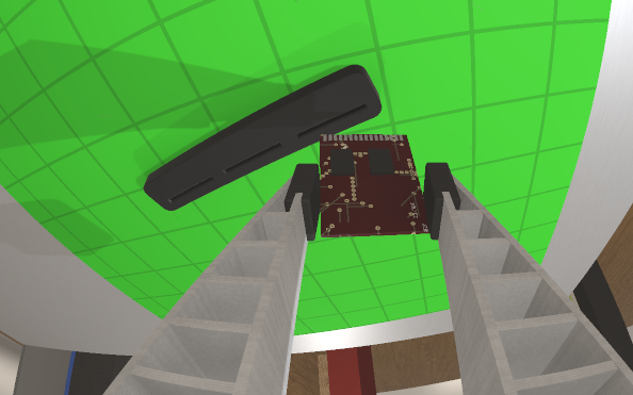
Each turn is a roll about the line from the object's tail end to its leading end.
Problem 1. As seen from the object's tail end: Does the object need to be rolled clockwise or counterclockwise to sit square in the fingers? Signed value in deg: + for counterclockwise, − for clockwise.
+5
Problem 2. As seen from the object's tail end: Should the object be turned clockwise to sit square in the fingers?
No
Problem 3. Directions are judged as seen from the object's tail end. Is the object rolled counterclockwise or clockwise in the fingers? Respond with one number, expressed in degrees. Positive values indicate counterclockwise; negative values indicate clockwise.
-5
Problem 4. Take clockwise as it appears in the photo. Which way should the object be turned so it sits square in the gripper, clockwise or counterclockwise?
Counterclockwise
